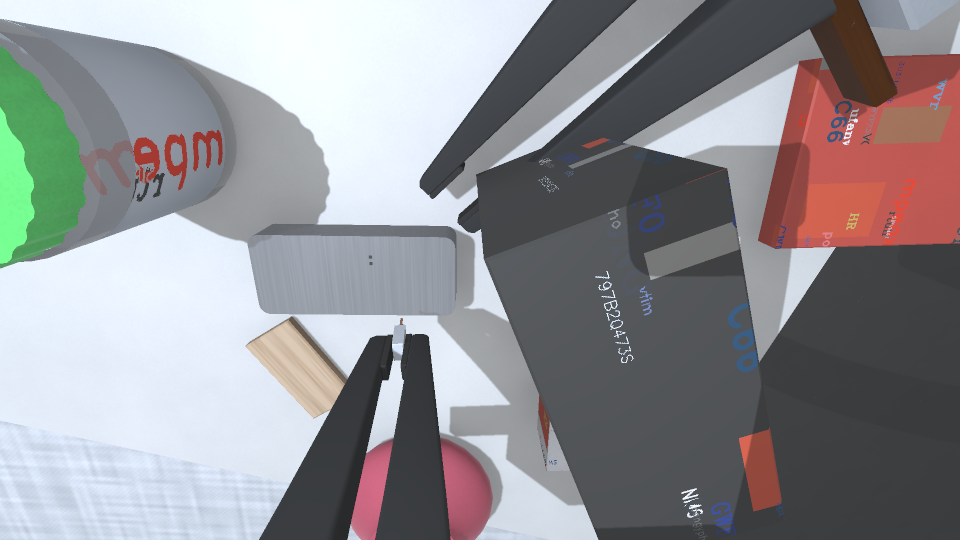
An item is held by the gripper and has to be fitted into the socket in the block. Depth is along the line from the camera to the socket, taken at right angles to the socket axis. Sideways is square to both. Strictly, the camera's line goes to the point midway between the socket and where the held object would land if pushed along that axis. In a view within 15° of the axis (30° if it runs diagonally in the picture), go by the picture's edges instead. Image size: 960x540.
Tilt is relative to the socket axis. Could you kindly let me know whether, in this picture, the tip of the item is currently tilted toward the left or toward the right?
The tip is tilted toward the left.
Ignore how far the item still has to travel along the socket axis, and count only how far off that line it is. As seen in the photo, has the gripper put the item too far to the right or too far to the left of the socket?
It has put it too far to the right.
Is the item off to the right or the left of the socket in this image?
The right
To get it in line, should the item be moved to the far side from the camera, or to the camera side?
To the camera side, 12.1 mm.
